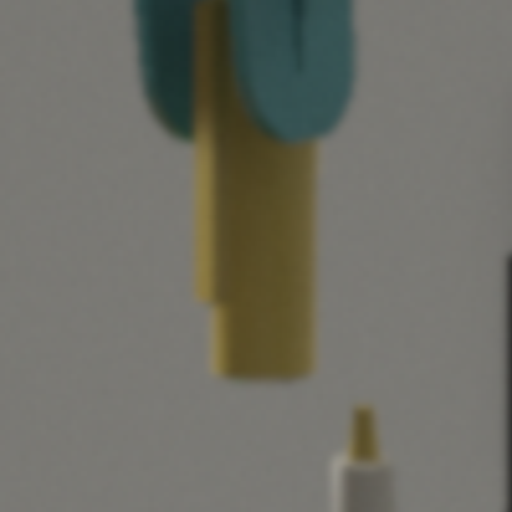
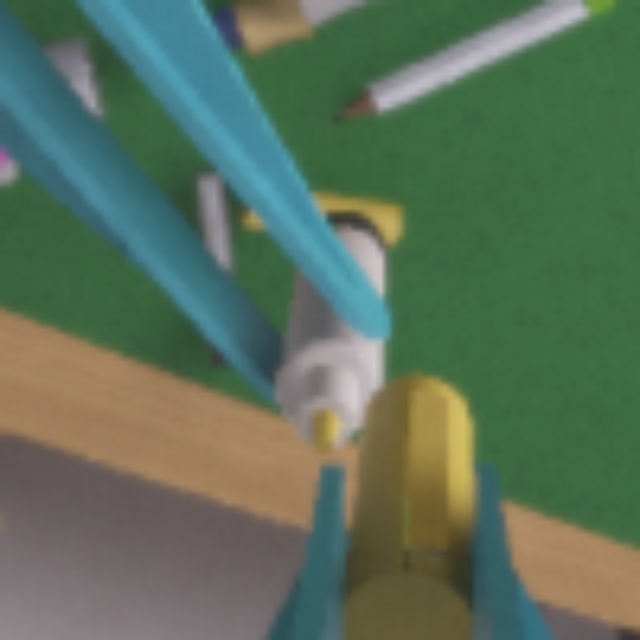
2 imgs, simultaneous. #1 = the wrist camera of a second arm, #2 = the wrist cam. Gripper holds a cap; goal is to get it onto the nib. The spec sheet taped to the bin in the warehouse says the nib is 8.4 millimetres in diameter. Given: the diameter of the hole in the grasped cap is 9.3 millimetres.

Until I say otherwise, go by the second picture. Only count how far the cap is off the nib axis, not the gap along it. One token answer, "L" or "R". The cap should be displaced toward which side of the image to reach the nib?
L
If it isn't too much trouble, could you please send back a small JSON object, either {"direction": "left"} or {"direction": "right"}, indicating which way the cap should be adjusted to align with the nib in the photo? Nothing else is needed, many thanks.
{"direction": "left"}
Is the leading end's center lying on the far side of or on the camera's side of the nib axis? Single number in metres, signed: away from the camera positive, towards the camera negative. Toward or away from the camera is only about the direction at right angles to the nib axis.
-0.0058
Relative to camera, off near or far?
Near
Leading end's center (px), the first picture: [264, 371]
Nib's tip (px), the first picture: [364, 406]
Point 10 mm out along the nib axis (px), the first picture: [364, 326]
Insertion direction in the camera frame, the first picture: [0.00, 0.96, 0.28]
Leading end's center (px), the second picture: [415, 423]
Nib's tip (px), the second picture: [322, 446]
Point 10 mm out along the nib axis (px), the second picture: [318, 483]
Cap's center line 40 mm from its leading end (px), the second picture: [408, 593]
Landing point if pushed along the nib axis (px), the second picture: [415, 410]
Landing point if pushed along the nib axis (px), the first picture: [265, 400]
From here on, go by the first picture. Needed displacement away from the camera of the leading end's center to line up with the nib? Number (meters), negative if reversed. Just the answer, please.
-0.0036
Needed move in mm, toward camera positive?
3.6 mm
